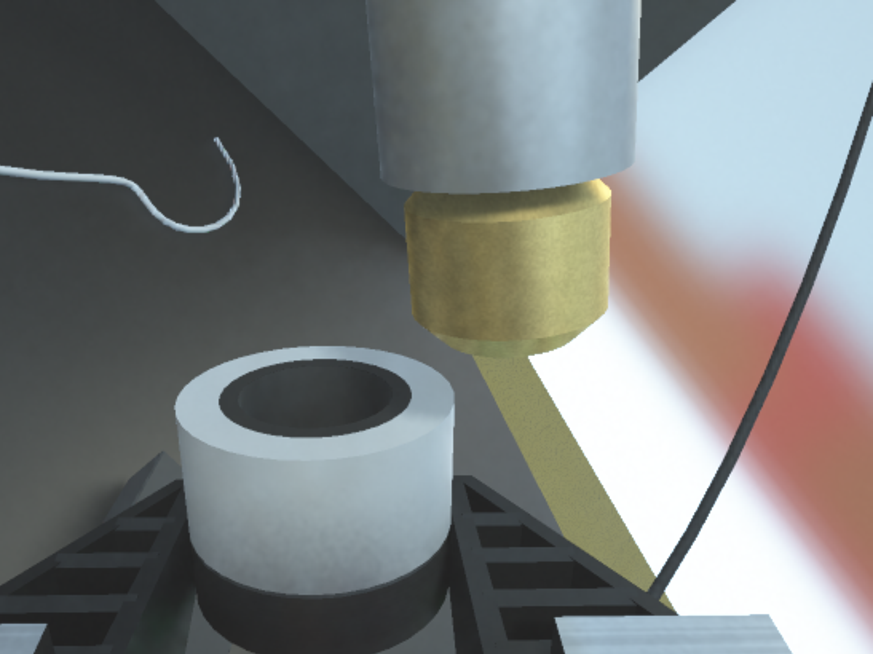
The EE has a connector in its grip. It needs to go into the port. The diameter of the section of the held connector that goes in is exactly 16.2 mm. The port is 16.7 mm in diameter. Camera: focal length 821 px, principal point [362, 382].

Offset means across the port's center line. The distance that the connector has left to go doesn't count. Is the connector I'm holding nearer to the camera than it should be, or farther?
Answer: It's nearer than it should be.
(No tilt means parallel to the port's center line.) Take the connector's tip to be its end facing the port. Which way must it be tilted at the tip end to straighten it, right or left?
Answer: left
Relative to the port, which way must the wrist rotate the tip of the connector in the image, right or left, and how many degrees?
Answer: Left, 4.6 degrees
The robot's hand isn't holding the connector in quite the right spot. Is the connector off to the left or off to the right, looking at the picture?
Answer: It's off to the right.
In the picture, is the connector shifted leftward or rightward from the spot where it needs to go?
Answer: It's shifted rightward.
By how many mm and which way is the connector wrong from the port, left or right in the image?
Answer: 18.4 mm right
